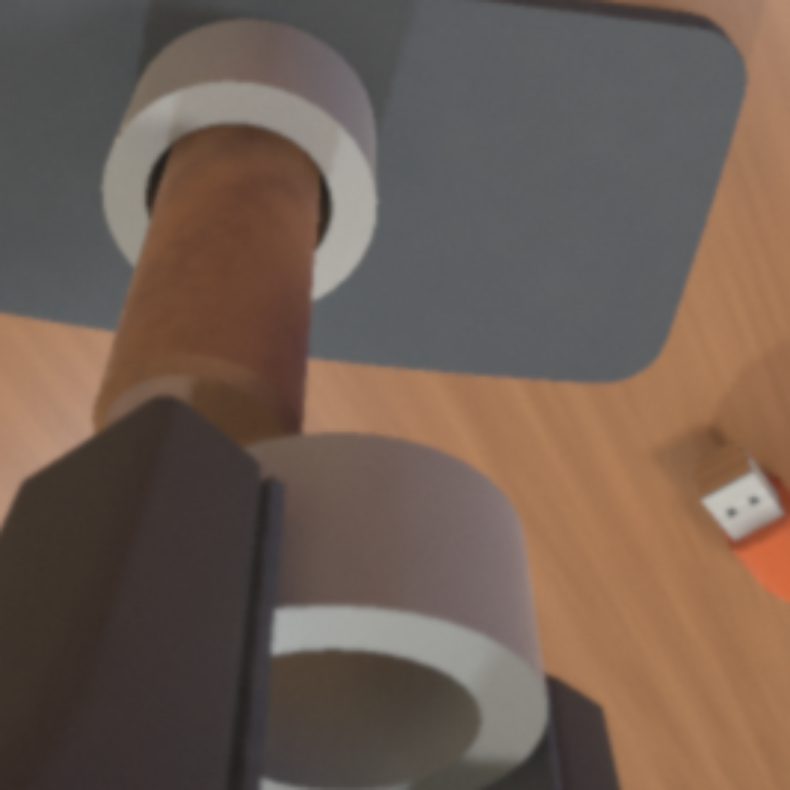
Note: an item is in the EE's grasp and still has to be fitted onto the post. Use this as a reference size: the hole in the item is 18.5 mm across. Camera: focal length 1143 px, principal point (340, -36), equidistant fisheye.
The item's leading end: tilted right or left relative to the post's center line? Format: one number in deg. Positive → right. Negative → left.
0.0
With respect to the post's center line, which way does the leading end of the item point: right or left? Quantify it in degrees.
0.0 deg
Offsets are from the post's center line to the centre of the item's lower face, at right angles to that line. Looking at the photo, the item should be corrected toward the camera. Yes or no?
Yes
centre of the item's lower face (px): (342, 556)
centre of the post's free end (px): (194, 444)
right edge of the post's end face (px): (286, 453)
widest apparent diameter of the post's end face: 185 px
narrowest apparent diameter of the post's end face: 128 px
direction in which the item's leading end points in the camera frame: [0.02, -0.34, 0.94]
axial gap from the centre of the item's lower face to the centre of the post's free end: 4 mm
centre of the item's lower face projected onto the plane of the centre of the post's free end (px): (343, 521)
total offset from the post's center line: 13 mm
